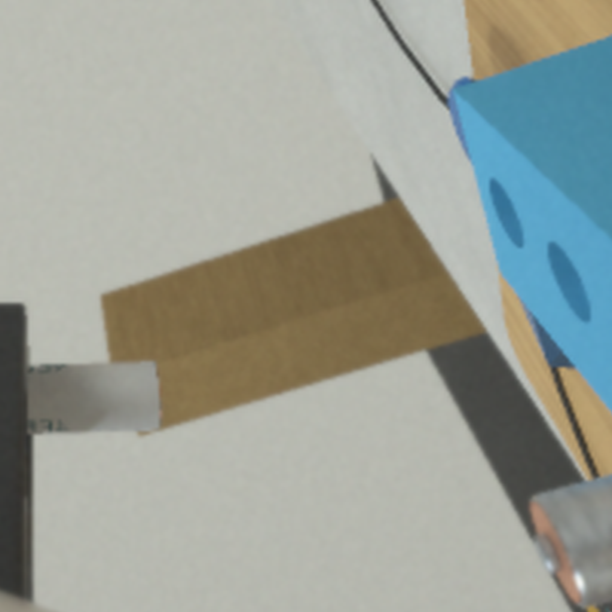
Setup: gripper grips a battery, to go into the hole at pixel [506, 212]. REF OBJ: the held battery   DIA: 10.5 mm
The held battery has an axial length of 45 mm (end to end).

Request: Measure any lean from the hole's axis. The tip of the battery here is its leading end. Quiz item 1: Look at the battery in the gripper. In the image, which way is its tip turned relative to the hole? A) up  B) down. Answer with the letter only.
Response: B
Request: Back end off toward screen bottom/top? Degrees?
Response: Toward screen top, 15.1°
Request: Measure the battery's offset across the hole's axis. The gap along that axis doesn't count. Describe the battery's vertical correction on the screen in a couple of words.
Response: Move it up
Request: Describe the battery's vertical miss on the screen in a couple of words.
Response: Too far down
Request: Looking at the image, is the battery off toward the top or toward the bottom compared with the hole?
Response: It's off toward the bottom of the image.
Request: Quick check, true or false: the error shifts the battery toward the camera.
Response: False
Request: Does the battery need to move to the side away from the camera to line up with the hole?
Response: No
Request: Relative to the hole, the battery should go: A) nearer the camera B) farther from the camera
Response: A
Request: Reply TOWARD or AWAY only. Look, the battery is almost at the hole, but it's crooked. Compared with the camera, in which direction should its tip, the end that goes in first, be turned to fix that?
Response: TOWARD
